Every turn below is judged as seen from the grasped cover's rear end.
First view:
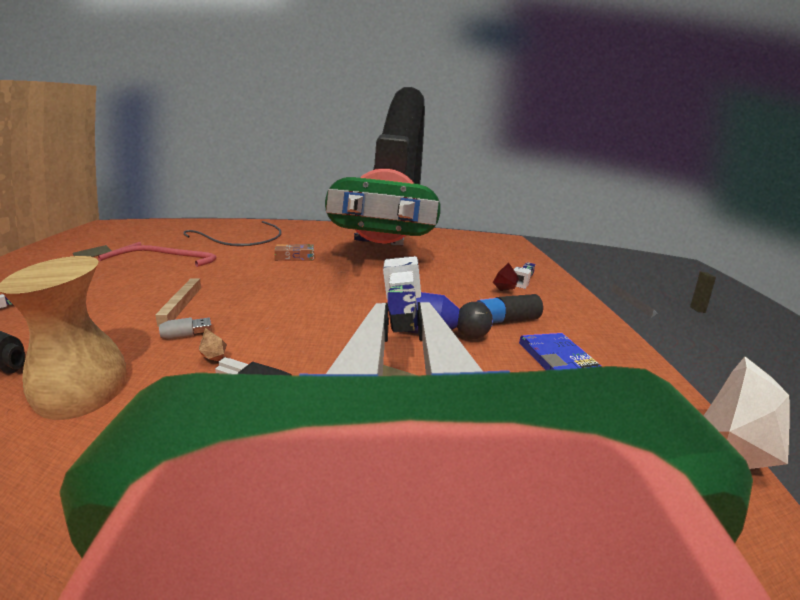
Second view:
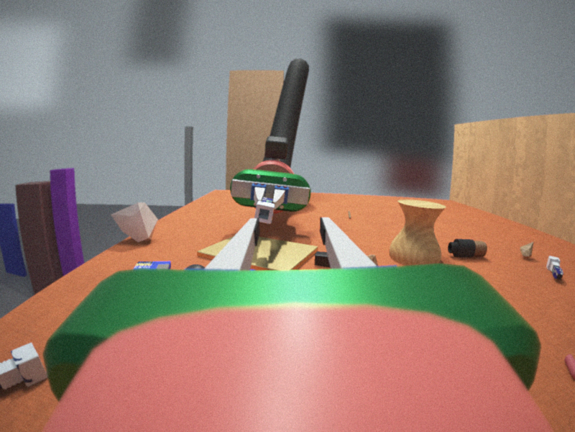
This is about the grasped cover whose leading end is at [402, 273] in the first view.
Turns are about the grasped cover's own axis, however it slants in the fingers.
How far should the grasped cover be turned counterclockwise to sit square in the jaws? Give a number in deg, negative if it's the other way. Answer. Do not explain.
-5
